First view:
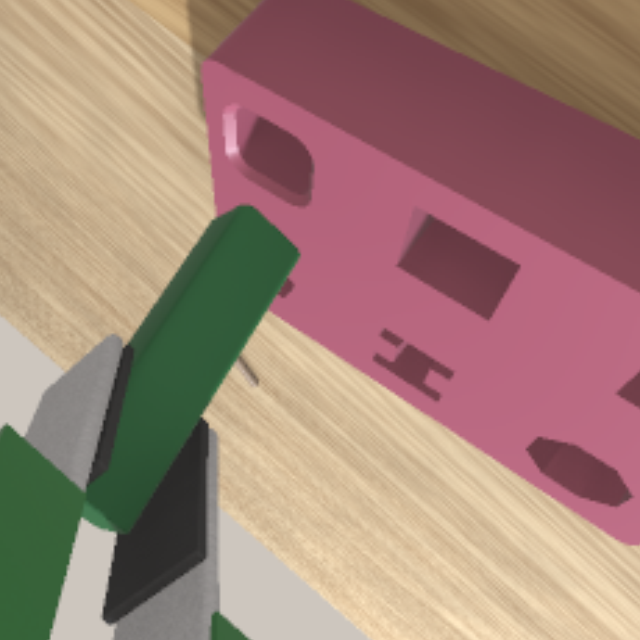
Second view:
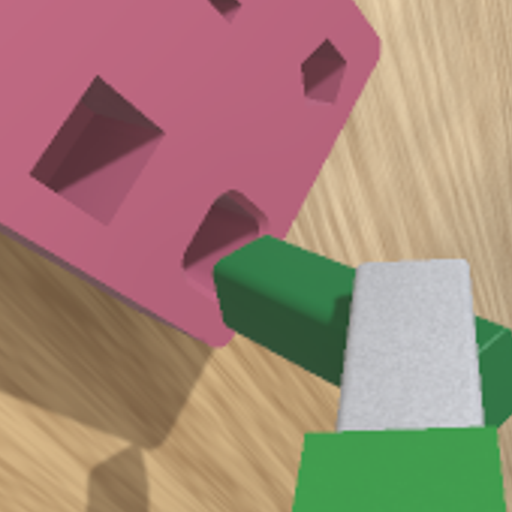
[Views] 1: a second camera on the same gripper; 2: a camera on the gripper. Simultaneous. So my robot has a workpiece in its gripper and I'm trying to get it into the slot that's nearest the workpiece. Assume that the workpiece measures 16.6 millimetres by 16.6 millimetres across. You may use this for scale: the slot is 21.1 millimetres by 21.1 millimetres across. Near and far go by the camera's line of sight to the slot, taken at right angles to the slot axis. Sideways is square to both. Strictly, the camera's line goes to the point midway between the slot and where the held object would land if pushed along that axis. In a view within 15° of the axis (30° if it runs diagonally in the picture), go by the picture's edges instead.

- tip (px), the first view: (255, 238)
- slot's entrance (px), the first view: (267, 157)
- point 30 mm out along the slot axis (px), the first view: (184, 250)
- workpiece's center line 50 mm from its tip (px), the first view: (126, 435)
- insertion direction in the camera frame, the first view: [0.64, -0.74, 0.22]
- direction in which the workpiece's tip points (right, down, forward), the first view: [0.52, -0.80, 0.32]
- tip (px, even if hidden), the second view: (248, 280)
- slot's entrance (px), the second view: (228, 247)
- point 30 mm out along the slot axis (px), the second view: (321, 282)
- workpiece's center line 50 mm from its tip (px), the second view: (416, 358)
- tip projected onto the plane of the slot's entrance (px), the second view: (179, 253)
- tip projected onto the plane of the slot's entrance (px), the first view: (319, 164)
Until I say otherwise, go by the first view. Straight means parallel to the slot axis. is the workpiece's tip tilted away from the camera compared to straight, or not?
yes
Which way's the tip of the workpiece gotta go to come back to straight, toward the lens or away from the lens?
Toward
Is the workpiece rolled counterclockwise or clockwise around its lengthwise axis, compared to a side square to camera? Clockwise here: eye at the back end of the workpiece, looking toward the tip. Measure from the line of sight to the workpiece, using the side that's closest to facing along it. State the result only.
clockwise
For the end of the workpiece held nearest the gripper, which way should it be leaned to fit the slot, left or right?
left
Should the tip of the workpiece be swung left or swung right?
It should be swung right.
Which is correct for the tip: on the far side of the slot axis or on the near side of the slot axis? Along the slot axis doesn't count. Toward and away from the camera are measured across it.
near side
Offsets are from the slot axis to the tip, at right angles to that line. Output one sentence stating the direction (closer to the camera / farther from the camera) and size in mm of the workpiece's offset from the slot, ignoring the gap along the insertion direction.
The workpiece is 13 mm closer to the camera.
